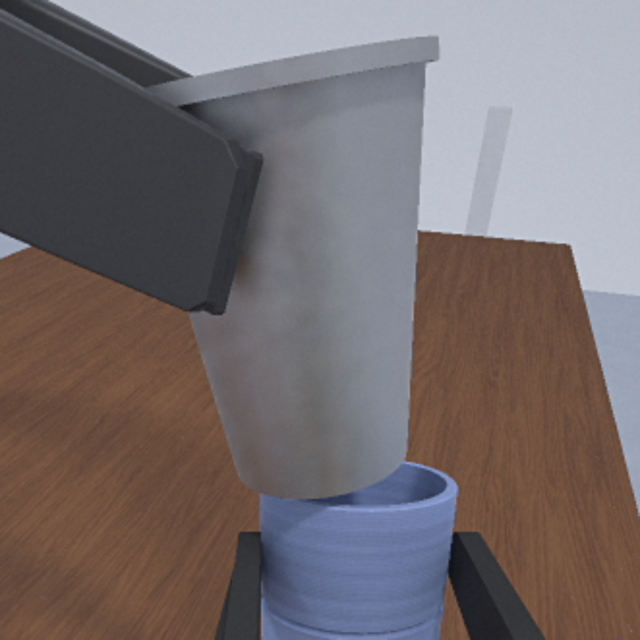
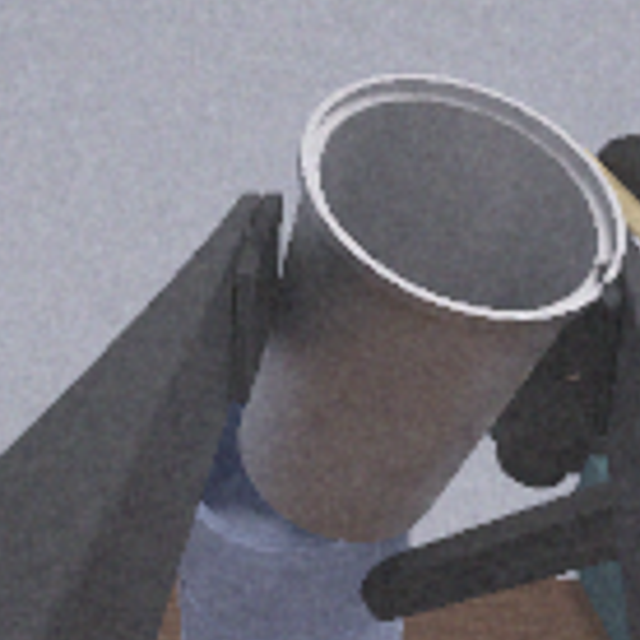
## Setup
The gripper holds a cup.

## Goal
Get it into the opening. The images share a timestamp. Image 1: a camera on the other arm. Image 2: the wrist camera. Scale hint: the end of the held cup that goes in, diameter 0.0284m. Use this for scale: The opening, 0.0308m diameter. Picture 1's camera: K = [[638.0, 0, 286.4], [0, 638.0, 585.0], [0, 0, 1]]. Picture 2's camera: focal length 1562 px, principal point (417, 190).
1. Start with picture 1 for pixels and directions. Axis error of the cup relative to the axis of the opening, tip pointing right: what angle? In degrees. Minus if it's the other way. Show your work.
Tip at (320, 456)
50 mm back along its center line: (272, 78)
If it were straight, that would be at (331, 86)
The difference has a component of 53.1 px left
At about 7.84 px/mm, that's 53.1 / 7.84 = 6.8 mm
Its rear end leans asin(6.8 / 50) = 8° that way, so its tip points right
Answer: 8
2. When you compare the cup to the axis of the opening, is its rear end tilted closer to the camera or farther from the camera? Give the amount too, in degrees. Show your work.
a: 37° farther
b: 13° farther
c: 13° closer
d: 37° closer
If it were straight, the cup would be seen about 77° from end-on
It's seen about 64° from end-on
Its rear end leans 77 - 64 = 13° closer to the camera, so its tip points farther from the camera
Answer: c
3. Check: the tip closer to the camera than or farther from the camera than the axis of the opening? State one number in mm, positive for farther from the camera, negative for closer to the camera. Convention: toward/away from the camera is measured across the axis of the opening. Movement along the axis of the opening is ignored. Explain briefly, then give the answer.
Picture 1: tip at (320, 456), opening at (357, 478)
Picture 2: tip at (341, 451), opening at (294, 448)
Let g be the gap along the axis, d the offset away from picture 1's camera, and s the offset to the right in picture 1
s ≈ -6.5 mm
In picture 1 it looks 3.5 mm out along the axis: 0.97 g + 0.26 d + 0.01 s = 3.5
In picture 2 it looks 6.3 mm across the axis (right is positive): -0.93 d - 0.36 s = 6.3
Solving: g = 4.8 mm, d = -4.3 mm
Answer: -4.3
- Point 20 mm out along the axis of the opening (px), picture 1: (364, 358)
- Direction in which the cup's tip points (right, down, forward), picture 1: [0.15, 0.79, 0.60]
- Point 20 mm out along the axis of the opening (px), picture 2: (295, 348)
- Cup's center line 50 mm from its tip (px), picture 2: (465, 192)
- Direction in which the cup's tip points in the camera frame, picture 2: [-0.31, 0.70, 0.64]
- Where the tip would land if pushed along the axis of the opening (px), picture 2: (340, 474)
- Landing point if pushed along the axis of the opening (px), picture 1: (319, 484)
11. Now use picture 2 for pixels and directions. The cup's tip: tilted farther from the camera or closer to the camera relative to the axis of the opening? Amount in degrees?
Farther, 2°
